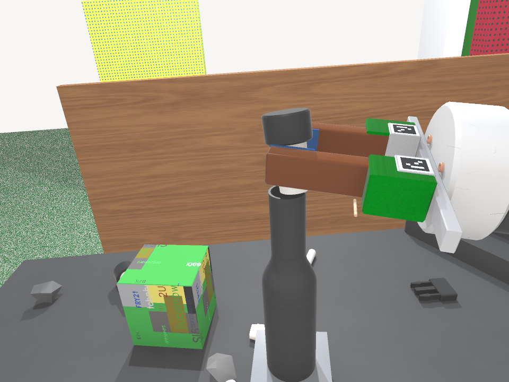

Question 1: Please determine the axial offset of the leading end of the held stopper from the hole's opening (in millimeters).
3
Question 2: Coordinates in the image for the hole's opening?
(286, 190)
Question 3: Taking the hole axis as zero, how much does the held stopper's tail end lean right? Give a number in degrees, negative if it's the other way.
-6
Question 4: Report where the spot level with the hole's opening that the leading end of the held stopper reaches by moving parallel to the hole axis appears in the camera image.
(294, 194)
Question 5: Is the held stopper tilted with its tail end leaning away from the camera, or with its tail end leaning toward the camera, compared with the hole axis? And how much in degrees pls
8° away
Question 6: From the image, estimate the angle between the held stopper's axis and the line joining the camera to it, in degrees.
72
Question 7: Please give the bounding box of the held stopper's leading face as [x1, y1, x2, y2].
[280, 185, 309, 194]
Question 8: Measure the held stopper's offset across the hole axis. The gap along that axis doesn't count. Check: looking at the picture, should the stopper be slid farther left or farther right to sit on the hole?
Farther left
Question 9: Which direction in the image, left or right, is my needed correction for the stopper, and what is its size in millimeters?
Left, 5 mm
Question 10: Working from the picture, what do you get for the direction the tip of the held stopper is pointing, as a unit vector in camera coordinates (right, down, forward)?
[0.15, 0.94, 0.29]
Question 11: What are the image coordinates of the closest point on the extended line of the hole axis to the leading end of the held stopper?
(286, 186)
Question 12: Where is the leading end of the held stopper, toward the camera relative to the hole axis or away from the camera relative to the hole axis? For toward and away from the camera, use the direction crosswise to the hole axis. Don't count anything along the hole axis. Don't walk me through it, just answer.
Toward
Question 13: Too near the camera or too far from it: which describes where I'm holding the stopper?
Too near the camera.
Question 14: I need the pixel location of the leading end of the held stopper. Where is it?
(294, 189)
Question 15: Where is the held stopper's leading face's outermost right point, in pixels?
(309, 188)
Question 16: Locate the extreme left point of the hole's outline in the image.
(270, 191)
